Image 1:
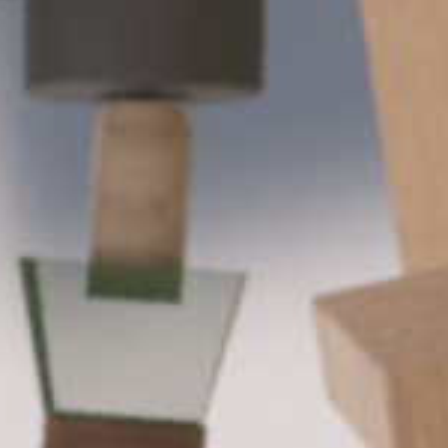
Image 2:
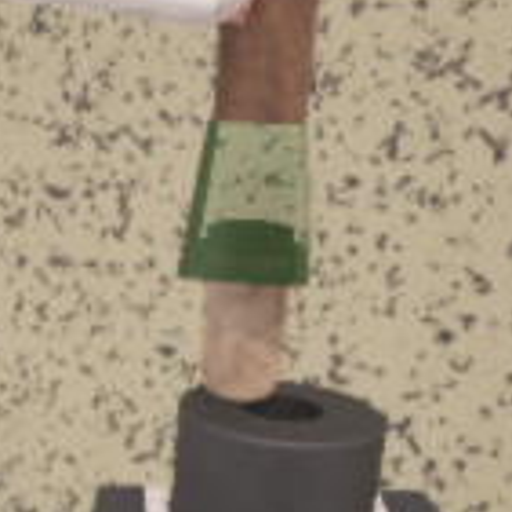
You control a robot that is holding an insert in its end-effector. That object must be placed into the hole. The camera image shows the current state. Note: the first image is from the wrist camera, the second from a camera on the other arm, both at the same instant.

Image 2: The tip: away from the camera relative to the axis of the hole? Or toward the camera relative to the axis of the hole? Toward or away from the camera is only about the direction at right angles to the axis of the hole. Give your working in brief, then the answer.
Image 2: tip at (238, 388), hole at (281, 407)
Image 1: tip at (147, 106), hole at (144, 96)
Let g be the gap along the axis, d the offset away from image 2's camera, and s the offset to the right in image 2
s ≈ -4.4 mm
In image 2 it looks 1.4 mm out along the axis: 0.95 g + 0.3 d + 0.01 s = 1.4
In image 1 it looks 0.2 mm across the axis (right is positive): 0.99 d + 0.15 s = 0.2
Solving: g = 1.2 mm, d = 0.9 mm
Final answer: away
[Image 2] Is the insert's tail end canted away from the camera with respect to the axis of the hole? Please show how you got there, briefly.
If it were straight, the insert would be seen about 73° from end-on
It's seen about 69° from end-on
Its tail end leans 73 - 69 = 4° toward the camera, so its tip points away from the camera
Final answer: no
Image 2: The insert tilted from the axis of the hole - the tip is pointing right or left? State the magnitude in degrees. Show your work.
Tip at (238, 388)
30 mm back along its center line: (264, 64)
If it were straight, that would be at (270, 64)
The difference has a component of 5.4 px left
At about 11.5 px/mm, that's 5.4 / 11.5 = 0.5 mm
Its tail end leans asin(0.5 / 30) = 1° that way, so its tip points right
Final answer: right, 1 deg
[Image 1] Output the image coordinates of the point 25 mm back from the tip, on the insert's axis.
(125, 410)
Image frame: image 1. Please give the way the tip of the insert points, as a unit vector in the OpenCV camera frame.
[0.07, -0.99, -0.10]
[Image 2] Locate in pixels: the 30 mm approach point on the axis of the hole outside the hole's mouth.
(318, 81)
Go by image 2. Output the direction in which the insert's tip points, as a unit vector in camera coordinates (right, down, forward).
[-0.01, 0.92, 0.38]
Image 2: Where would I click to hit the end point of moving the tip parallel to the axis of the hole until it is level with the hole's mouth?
(237, 400)
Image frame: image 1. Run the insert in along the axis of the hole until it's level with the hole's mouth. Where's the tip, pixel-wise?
(147, 91)
